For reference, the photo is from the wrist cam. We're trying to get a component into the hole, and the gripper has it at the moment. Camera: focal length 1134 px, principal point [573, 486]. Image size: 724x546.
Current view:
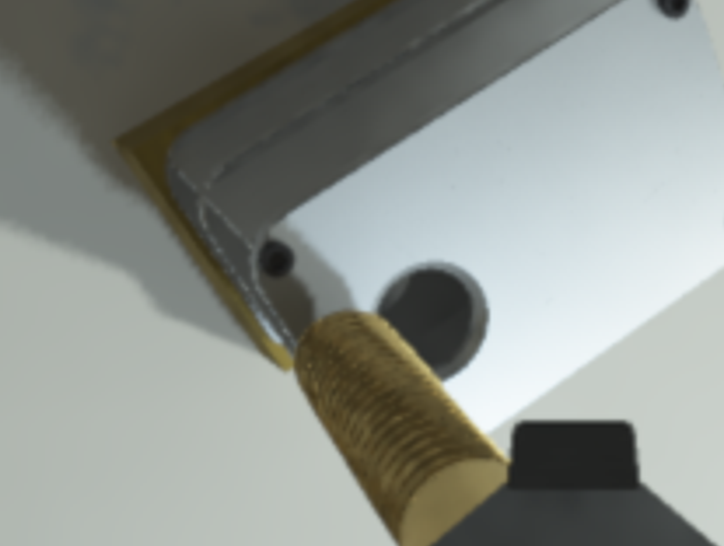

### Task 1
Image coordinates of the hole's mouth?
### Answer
[429, 325]
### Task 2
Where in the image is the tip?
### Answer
[346, 360]
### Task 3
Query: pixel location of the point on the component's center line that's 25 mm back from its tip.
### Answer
[386, 414]
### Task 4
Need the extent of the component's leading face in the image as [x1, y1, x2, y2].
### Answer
[296, 311, 394, 406]
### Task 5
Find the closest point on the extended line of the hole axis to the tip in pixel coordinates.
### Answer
[443, 337]
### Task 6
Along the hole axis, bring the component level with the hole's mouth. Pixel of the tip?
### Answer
[334, 347]
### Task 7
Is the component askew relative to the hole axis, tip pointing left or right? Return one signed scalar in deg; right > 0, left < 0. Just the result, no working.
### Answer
4
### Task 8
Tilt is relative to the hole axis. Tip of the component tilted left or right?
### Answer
Right
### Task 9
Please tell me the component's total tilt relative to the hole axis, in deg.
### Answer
4
